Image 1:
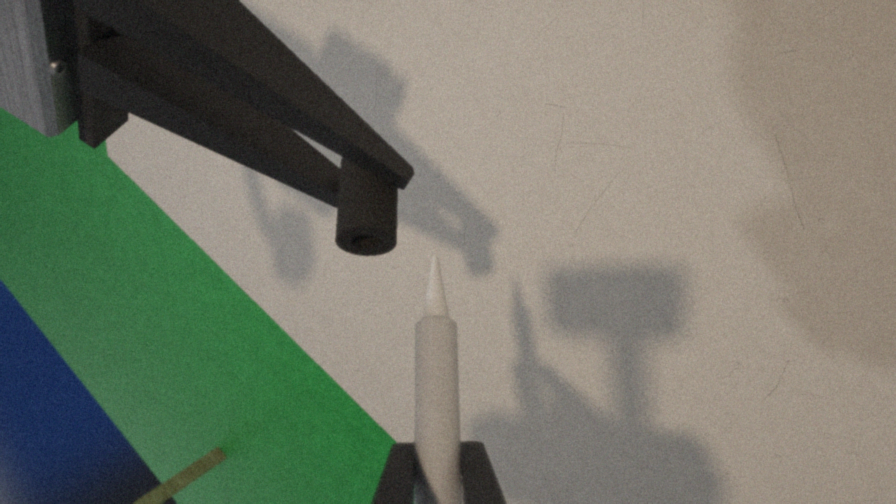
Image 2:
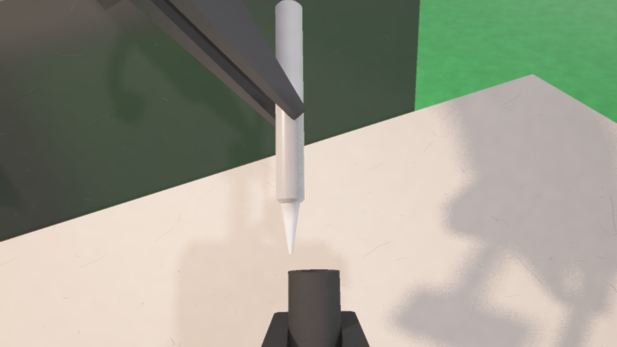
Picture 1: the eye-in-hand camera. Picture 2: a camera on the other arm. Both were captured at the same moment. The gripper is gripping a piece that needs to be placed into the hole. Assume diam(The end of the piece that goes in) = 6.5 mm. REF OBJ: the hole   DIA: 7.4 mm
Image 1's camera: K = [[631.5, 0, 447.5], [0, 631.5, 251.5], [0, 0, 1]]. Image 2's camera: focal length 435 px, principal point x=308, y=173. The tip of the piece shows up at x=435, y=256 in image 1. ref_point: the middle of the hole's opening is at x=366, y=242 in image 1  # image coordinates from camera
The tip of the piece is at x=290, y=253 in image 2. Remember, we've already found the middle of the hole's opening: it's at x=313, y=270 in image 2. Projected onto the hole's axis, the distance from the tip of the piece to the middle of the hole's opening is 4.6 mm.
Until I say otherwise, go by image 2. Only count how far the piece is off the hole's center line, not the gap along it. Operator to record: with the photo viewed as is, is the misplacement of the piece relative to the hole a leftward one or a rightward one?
Leftward

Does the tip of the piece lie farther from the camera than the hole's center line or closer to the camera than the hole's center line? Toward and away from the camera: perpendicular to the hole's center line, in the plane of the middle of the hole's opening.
farther

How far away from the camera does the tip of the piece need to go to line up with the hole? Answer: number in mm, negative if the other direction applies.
-16
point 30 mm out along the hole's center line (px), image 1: x=360, y=357
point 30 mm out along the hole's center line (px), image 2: x=312, y=170
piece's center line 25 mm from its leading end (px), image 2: x=290, y=179
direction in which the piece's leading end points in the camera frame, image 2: [0.02, 0.99, -0.15]
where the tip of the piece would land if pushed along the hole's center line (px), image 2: x=290, y=268
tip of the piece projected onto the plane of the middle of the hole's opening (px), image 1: x=435, y=239
